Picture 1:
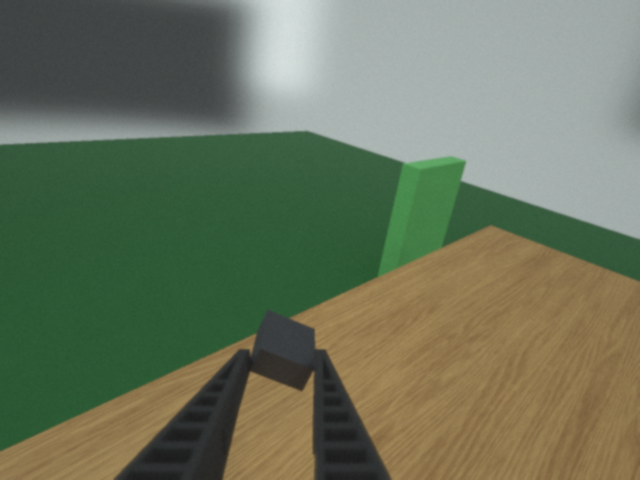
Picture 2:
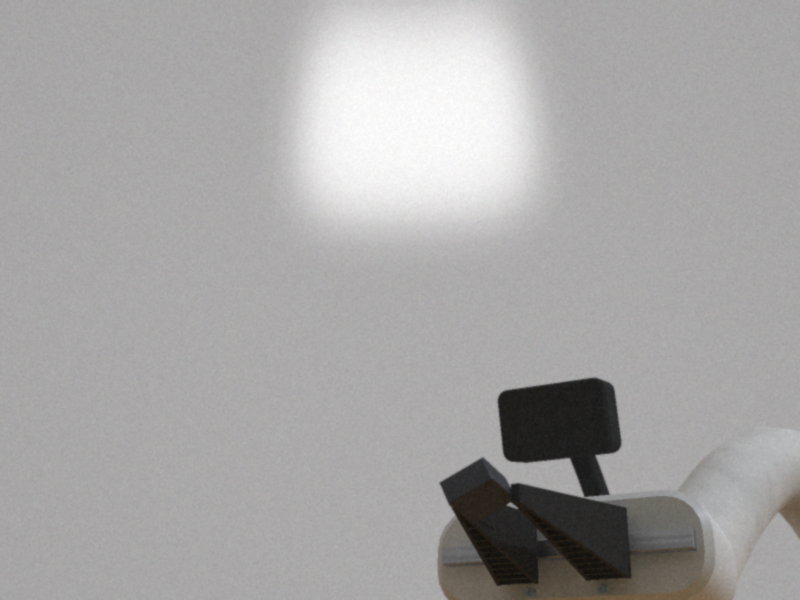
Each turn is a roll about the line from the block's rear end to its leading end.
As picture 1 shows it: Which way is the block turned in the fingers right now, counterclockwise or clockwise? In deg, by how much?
Clockwise, 25°

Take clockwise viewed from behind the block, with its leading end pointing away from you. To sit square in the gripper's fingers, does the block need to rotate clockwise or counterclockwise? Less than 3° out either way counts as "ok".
Counterclockwise
